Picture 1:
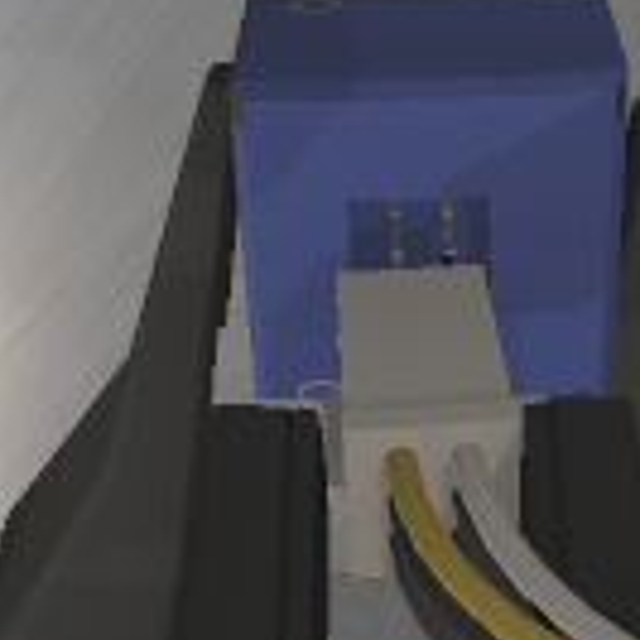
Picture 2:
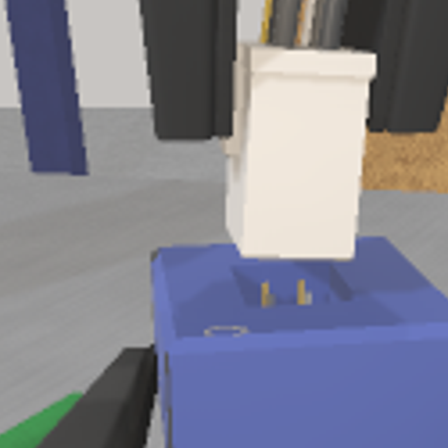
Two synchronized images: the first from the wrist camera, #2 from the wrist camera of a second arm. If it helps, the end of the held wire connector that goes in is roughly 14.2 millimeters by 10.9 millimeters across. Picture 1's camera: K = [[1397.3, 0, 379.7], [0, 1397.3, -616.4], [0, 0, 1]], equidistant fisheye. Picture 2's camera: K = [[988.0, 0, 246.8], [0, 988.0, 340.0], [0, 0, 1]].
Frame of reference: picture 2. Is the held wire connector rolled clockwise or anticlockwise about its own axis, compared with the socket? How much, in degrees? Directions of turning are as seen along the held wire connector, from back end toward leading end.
0°
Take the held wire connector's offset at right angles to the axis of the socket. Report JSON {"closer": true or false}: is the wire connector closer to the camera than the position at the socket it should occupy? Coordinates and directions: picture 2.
{"closer": true}
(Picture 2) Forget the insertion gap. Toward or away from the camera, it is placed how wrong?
Too much toward the camera
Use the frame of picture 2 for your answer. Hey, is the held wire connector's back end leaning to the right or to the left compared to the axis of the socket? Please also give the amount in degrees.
right, 4°
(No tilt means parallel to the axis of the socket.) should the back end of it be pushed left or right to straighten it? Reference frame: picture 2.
left
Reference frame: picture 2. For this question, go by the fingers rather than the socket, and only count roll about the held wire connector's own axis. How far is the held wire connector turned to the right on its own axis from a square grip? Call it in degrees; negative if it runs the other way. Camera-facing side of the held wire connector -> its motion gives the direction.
0
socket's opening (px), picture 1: [423, 271]
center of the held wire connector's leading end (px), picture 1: [410, 335]
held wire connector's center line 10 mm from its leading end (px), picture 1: [421, 416]
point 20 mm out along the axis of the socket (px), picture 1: [427, 439]
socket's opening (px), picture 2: [290, 282]
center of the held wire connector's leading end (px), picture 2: [285, 243]
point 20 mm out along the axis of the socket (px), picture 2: [291, 91]
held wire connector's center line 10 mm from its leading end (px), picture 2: [292, 145]
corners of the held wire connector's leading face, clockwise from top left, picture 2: [225, 227], [323, 229], [353, 261], [241, 259]
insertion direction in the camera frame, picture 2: [0.01, 0.94, 0.35]
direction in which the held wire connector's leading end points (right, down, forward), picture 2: [-0.06, 0.95, 0.32]
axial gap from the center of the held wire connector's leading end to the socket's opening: 5.1 mm
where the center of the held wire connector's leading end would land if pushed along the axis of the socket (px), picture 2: [285, 290]
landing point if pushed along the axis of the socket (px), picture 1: [410, 296]
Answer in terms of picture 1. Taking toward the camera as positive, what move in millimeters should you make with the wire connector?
2.7 mm
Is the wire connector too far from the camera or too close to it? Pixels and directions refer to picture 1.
Too far from the camera, by 2.7 mm.
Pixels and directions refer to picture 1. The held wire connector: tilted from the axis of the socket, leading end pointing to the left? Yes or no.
yes
